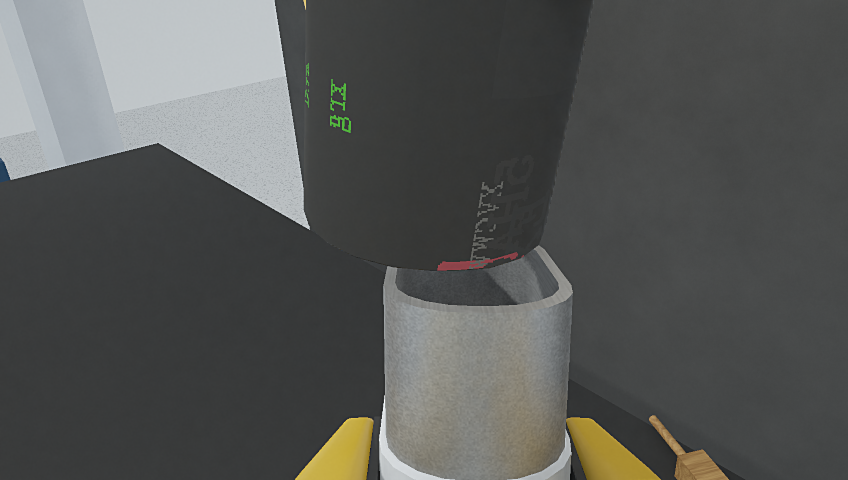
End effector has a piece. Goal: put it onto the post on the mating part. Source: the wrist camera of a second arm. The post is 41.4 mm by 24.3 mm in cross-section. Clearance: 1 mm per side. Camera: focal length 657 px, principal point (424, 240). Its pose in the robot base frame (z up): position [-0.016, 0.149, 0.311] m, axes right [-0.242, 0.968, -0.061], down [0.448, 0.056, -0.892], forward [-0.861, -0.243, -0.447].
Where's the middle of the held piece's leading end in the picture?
(414, 181)

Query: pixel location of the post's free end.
(471, 265)

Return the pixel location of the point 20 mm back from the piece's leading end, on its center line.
(429, 35)

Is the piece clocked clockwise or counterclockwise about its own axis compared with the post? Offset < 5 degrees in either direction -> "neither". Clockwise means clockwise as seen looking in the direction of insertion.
counterclockwise

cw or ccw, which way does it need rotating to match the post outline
cw

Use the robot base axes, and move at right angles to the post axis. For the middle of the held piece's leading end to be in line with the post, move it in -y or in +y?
+y

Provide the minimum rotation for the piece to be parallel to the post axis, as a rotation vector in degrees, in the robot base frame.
[9, -14, 2]

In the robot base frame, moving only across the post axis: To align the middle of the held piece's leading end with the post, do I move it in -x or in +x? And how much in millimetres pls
-x, 1.7 mm

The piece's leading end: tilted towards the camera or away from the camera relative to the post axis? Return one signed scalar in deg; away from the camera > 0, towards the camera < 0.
16

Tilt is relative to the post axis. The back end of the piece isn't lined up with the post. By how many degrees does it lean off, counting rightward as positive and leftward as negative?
+6°

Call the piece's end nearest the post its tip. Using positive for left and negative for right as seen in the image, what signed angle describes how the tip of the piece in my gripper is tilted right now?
6°

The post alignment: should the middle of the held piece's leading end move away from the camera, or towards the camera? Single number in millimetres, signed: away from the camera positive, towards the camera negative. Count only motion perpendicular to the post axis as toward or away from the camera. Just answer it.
-0.1

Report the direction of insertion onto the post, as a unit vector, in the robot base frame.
[0.24, 0.00, -0.97]
